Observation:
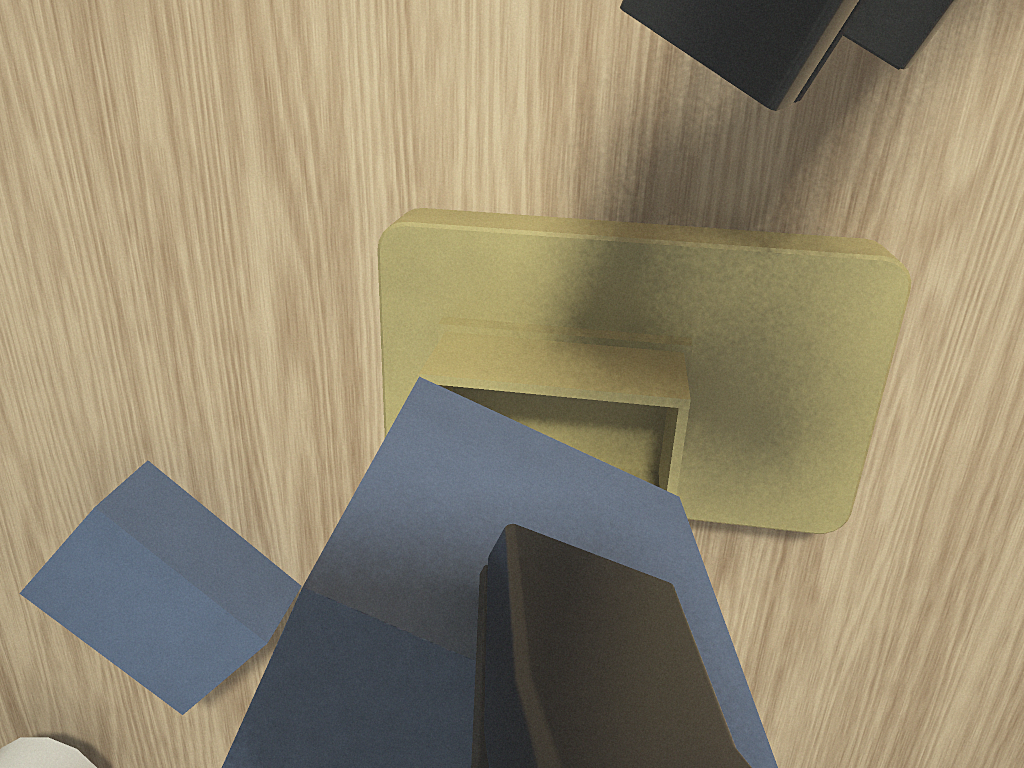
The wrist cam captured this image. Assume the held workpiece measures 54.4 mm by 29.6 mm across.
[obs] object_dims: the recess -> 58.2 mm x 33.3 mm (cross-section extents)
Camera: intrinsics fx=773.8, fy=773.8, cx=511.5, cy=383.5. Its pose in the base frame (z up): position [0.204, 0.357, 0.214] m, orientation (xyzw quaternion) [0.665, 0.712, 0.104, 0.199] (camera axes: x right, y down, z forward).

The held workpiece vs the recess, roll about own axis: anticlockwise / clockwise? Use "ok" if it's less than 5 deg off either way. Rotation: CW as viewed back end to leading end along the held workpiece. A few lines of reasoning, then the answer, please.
Across its leading end, its midline runs from (388, 443) to (642, 557)
Matched to the recess, that would run from (378, 492) to (658, 510)
So it's rolled about 23° clockwise
Answer: Clockwise

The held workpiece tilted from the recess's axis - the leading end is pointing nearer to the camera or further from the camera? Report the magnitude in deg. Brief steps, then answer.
Leading end at (517, 501)
10 mm back along its center line: (515, 525)
If it were straight, that would be at (509, 531)
The difference has a component of 6.4 px nearer to the camera
At about 4.52 px/mm, that's 6.4 / 4.52 = 1.4 mm
Its back end leans asin(1.4 / 10) = 8° that way, so its leading end points further from the camera
Answer: 8 deg further

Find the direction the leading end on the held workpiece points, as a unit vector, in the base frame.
[0.13, -0.09, -0.99]

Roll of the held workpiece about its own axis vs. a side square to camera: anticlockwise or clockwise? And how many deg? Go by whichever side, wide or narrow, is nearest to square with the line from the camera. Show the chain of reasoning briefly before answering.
Across its leading end, its midline runs from (388, 443) to (642, 557)
Square to the camera, that would run from (378, 488) to (658, 514)
So it's rolled about 21° clockwise
Answer: 21 deg clockwise

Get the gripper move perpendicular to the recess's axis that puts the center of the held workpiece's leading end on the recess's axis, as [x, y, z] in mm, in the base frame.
[10.7, 2.6, 0.0]

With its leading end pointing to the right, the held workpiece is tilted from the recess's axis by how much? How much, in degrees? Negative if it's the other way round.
-4

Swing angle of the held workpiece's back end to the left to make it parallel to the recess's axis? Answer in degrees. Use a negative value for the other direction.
4

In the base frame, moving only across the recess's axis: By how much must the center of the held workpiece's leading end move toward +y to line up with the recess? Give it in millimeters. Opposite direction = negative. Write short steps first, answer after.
Move to the right ≈ 4.1 mm, along [0.14, 0.99, 0.00]
Move further from the camera ≈ 10.2 mm, along [0.99, -0.14, 0.00]
y: 4.1 × 0.99 + 10.2 × -0.14 = 2.6 mm
Answer: 2.6

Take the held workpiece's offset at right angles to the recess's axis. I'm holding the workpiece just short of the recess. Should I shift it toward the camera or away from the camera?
I should shift it away from the camera.
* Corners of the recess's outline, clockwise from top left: (428, 383), (678, 408), (661, 529), (429, 502)
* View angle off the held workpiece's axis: 26 deg
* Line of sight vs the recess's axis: 31 deg
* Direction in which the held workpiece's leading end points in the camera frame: [0.05, -0.30, 0.95]
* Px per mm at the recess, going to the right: 4.2
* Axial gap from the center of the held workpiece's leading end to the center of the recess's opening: 35.8 mm
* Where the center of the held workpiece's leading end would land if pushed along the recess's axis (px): (538, 417)
